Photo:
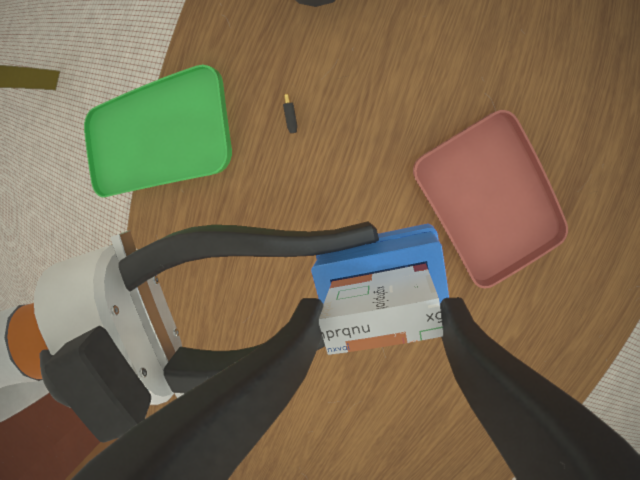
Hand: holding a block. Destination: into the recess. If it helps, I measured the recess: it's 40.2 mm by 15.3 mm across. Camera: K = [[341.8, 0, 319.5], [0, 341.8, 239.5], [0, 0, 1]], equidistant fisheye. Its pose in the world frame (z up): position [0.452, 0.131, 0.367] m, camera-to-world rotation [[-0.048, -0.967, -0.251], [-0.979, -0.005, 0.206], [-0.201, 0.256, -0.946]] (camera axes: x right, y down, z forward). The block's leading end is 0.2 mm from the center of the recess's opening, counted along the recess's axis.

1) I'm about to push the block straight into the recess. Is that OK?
Yes. It's lined up and straight, so guide it straight in.

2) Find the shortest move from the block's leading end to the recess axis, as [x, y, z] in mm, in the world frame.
[0.1, 0.0, 0.0]

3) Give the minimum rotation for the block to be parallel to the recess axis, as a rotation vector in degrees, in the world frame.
[0, 0, 0]

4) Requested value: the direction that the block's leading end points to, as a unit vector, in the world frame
[0.00, 0.03, -1.00]

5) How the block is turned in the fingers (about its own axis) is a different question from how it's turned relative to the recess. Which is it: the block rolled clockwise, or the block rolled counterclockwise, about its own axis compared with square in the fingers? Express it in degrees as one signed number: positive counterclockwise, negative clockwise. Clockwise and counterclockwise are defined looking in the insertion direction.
11

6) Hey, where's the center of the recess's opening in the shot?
[381, 288]

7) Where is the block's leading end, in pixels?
[381, 288]

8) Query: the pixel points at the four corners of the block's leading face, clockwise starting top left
[332, 281], [425, 263], [430, 294], [339, 311]

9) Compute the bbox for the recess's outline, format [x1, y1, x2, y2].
[329, 260, 432, 312]

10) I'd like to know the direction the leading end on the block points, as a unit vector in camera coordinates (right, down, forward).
[0.17, -0.25, 0.95]

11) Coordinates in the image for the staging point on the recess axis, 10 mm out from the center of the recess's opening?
[381, 297]

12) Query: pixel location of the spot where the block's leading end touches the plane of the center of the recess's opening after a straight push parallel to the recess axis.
[381, 288]

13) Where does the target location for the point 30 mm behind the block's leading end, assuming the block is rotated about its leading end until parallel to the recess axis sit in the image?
[381, 323]
